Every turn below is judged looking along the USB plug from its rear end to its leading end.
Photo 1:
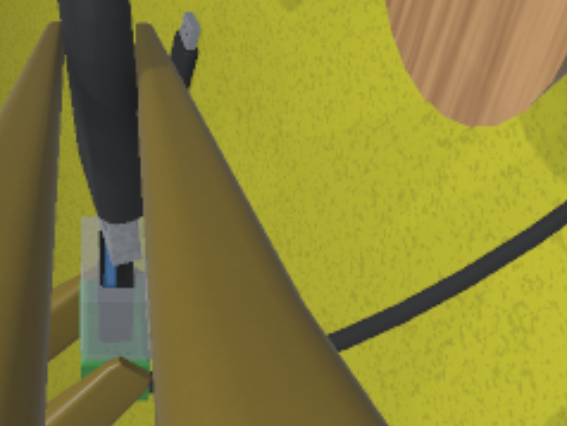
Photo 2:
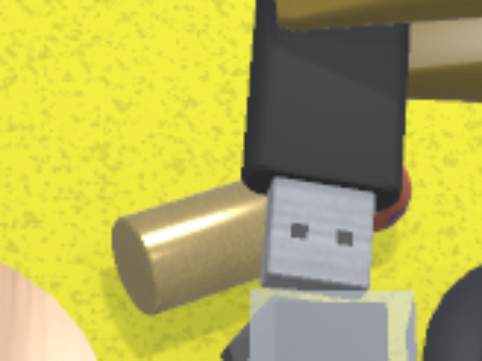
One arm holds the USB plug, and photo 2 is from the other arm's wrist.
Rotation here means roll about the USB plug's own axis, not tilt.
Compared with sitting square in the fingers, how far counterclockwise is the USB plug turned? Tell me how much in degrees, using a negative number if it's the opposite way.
12.6
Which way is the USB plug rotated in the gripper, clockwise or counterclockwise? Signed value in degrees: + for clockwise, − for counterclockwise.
-12.6
